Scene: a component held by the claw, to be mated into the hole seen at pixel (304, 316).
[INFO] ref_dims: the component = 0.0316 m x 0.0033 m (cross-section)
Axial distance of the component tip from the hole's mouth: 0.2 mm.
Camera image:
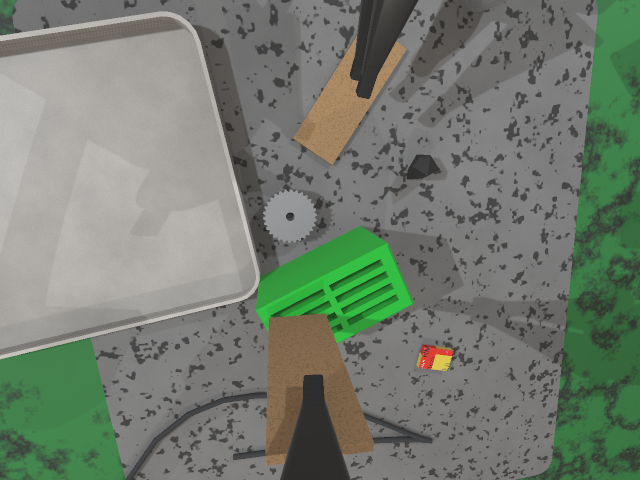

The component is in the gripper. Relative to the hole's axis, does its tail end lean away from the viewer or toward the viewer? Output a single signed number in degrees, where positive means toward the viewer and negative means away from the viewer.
0
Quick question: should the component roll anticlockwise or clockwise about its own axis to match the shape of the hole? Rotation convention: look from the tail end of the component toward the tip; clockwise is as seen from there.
Anticlockwise
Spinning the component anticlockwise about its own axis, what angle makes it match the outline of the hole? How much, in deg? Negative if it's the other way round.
25
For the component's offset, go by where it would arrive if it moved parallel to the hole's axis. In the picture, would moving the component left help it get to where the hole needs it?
No
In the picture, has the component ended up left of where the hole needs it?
Yes
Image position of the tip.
[297, 318]
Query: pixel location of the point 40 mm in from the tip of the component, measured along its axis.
[304, 358]
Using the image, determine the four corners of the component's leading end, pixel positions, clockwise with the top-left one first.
[268, 317], [325, 313], [325, 318], [269, 323]
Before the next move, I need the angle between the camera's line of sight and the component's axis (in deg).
26°
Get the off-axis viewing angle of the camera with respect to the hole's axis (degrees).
26°
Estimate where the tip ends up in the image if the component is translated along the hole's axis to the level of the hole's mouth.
[297, 318]
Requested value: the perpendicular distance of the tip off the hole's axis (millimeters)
3.9 mm
